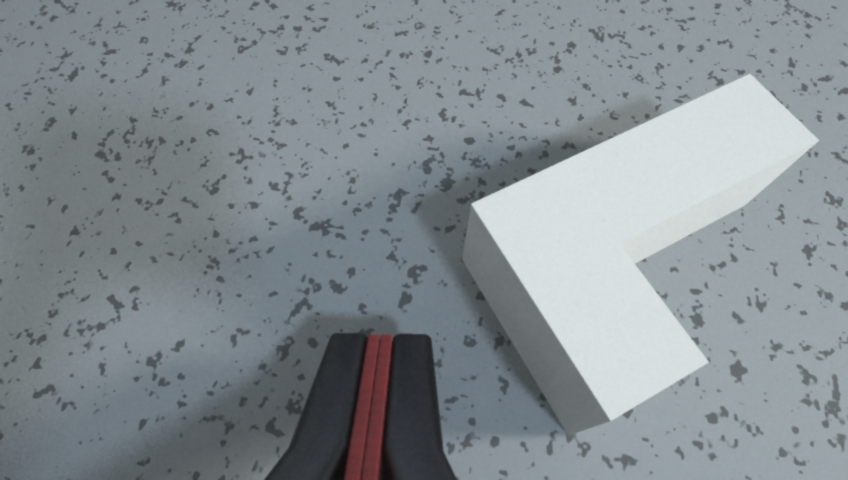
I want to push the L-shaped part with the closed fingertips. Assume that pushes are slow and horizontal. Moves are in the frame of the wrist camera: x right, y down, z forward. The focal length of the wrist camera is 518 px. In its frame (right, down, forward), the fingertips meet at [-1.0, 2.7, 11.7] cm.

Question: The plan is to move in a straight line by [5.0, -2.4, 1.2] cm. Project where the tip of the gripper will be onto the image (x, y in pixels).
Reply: [587, 251]

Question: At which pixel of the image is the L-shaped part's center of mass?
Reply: [618, 237]

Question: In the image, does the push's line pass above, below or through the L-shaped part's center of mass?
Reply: Through it

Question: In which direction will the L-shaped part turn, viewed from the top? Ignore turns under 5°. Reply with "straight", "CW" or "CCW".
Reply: straight

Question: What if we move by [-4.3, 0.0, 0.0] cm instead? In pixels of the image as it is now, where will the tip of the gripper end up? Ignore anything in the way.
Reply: [189, 360]
